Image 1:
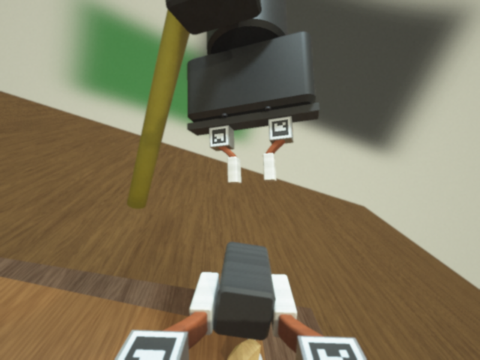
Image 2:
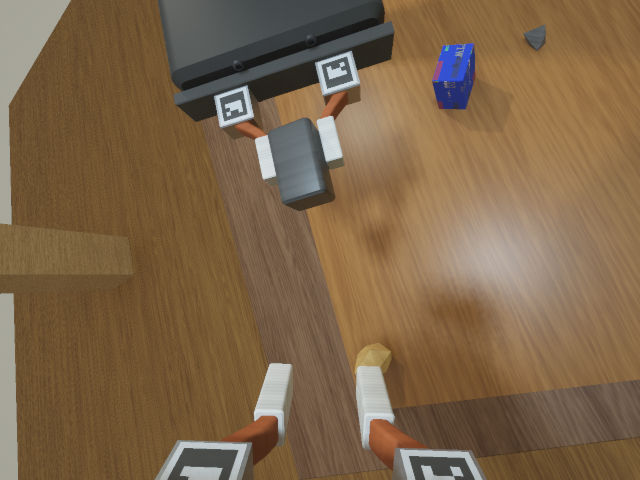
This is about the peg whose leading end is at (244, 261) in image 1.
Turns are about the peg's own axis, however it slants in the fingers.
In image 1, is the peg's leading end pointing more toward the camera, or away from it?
away
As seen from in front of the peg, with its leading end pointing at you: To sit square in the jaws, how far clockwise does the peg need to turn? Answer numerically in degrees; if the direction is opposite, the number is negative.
+7
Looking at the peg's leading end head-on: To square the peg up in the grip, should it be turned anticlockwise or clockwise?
clockwise
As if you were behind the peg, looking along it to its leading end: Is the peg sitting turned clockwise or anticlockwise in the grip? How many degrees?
7° clockwise
